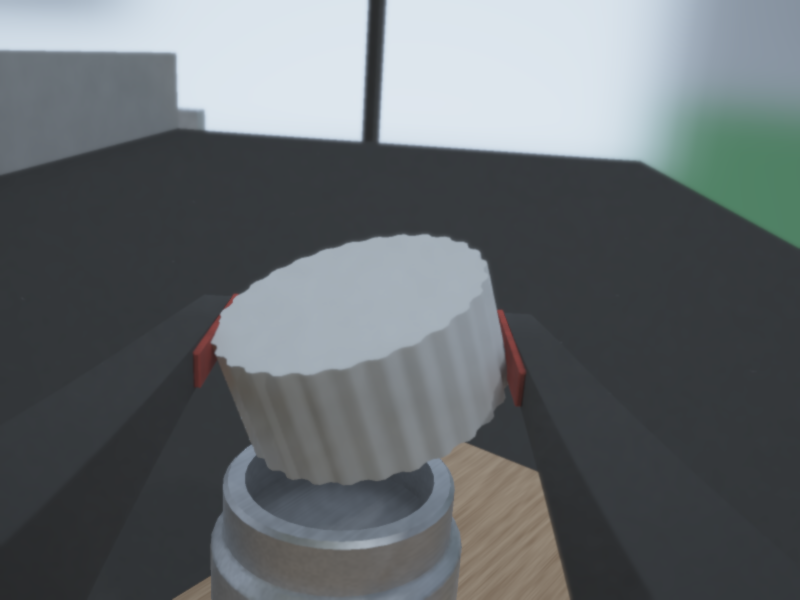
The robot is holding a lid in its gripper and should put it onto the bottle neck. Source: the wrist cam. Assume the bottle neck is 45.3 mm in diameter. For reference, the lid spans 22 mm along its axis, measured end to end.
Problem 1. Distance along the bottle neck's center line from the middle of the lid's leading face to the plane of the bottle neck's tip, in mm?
17.1 mm
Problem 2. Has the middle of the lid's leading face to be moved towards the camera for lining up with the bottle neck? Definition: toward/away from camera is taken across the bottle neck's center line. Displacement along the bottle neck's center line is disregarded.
yes
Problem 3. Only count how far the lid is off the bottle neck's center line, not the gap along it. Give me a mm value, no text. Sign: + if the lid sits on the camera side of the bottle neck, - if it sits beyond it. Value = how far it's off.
-1.2
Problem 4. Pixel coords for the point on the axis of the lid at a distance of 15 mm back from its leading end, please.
(358, 327)
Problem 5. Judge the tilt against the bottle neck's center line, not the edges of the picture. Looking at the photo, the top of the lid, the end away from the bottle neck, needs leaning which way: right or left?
right
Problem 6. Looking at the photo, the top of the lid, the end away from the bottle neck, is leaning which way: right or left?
left
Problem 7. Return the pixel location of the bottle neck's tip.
(340, 474)
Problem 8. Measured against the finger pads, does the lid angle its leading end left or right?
right
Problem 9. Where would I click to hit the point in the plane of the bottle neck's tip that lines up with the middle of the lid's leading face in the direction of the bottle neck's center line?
(373, 472)
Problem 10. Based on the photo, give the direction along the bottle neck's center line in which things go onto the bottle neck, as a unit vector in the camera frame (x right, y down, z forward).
[-0.06, 0.95, 0.31]
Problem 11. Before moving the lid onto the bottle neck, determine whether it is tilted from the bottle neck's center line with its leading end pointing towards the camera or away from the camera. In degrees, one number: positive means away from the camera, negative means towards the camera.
8
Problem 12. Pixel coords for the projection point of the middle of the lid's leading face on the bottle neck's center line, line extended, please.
(343, 395)
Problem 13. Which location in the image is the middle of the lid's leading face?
(378, 394)
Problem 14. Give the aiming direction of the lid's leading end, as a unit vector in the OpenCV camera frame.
[0.23, 0.87, 0.44]
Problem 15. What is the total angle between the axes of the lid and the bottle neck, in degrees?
19
